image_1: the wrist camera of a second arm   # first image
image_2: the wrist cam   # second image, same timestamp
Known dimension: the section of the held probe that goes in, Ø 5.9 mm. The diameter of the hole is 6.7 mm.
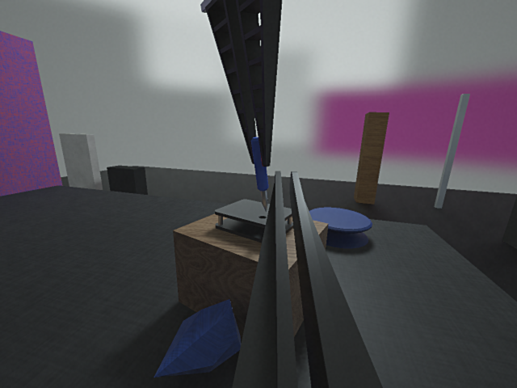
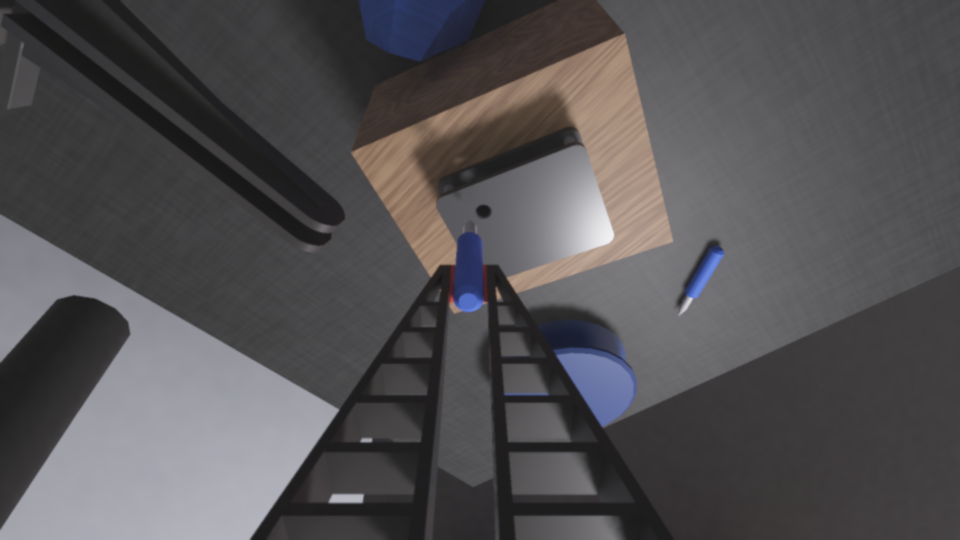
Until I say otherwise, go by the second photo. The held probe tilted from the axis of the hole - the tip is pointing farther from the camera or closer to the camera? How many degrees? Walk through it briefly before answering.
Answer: If it were straight, the held probe would be seen about 34° from end-on
It's seen about 23° from end-on
Its tail end leans 34 - 23 = 11° closer to the camera, so its tip points farther from the camera
Answer: farther, 11 degrees
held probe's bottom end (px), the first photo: (266, 211)
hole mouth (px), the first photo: (262, 217)
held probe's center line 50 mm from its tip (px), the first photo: (259, 159)
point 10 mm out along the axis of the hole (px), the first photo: (262, 207)
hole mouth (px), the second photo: (483, 211)
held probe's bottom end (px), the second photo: (470, 220)
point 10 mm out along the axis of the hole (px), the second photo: (483, 223)
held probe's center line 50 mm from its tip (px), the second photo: (468, 274)
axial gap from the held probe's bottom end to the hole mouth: 8.0 mm
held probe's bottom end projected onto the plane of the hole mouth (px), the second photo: (469, 210)
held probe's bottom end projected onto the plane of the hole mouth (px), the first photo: (265, 219)
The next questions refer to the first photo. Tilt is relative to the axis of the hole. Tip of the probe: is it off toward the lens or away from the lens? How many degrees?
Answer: Away from the lens, 7°
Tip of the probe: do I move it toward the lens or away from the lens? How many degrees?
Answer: Toward the lens, 7°
